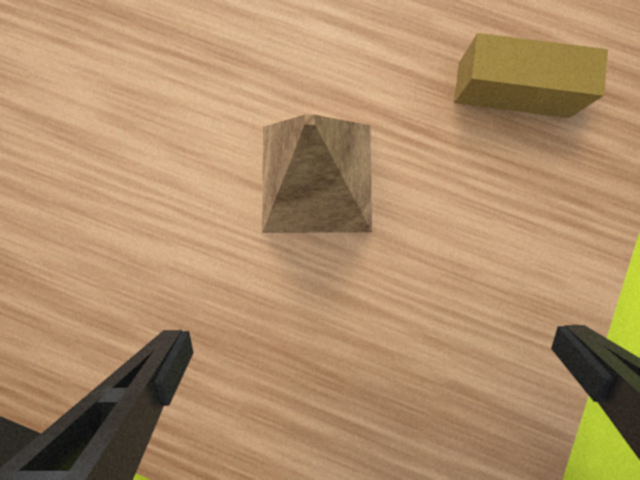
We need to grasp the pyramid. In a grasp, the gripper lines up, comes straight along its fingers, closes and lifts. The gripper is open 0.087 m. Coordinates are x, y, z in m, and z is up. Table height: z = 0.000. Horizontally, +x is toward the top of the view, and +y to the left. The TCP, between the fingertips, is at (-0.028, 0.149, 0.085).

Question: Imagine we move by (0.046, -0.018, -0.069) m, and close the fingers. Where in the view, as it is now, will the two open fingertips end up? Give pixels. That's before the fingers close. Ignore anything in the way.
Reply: (293, 206) and (493, 202)

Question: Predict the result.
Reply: A finger hits the pyramid on the way in.

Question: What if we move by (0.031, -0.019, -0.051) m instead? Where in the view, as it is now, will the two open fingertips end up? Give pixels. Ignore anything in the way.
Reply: (290, 235) and (517, 231)

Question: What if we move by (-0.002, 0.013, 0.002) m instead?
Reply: (135, 348) and (501, 344)

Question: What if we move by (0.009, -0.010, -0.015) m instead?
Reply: (245, 300) and (552, 295)

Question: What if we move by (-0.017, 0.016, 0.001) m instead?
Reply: (121, 416) and (490, 413)
